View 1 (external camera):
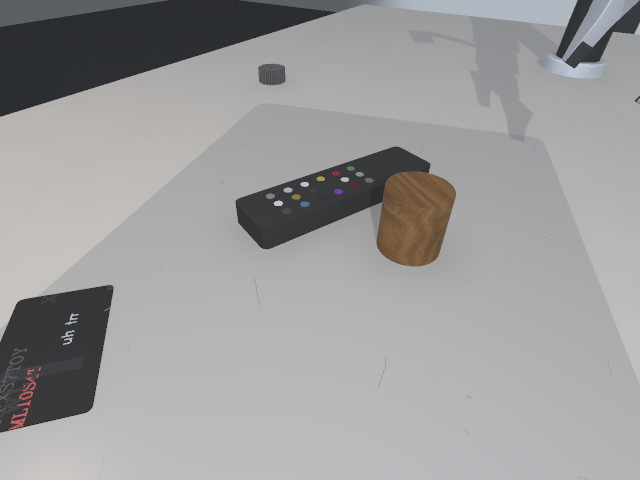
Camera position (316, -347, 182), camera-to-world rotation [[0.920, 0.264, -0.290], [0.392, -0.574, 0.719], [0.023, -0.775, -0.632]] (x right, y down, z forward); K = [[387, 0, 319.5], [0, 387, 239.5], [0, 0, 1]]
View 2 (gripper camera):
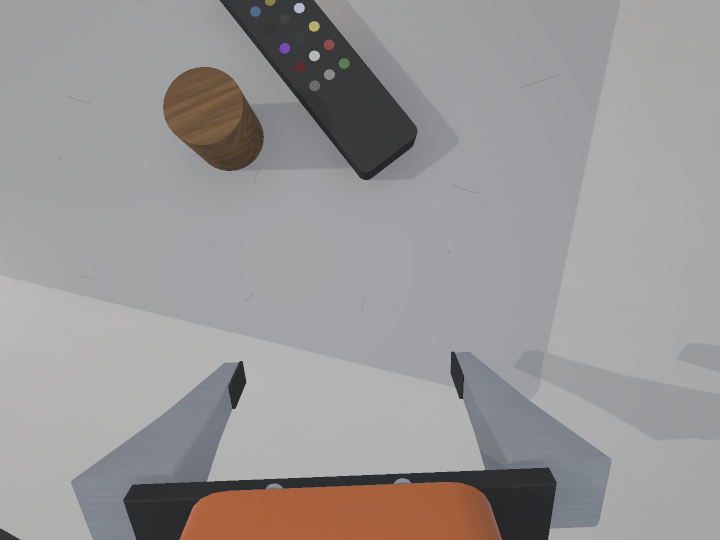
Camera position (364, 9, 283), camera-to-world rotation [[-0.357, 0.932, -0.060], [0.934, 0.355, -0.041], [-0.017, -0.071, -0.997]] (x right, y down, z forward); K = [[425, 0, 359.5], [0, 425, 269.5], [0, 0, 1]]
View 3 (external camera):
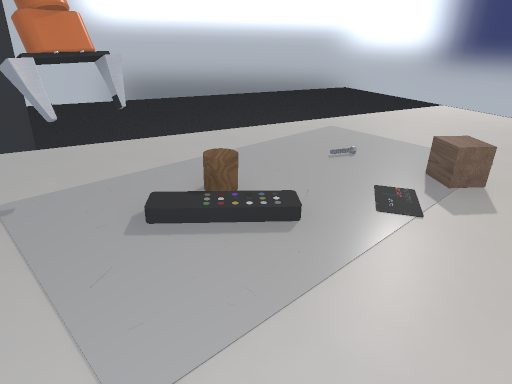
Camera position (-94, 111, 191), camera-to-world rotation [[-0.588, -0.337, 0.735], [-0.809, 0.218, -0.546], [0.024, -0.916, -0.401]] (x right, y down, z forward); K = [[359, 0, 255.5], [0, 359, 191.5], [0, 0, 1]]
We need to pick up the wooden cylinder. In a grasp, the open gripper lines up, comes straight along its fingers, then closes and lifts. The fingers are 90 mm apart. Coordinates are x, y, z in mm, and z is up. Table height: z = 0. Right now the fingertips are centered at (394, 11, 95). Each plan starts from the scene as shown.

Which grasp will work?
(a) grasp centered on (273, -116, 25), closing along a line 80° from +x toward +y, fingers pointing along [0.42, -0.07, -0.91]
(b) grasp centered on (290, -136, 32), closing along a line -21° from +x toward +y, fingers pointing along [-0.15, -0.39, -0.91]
(b)

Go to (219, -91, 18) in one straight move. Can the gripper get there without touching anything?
No

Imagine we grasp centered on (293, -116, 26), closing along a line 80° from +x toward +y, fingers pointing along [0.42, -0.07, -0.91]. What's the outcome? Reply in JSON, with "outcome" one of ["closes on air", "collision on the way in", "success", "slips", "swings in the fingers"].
{"outcome": "success"}
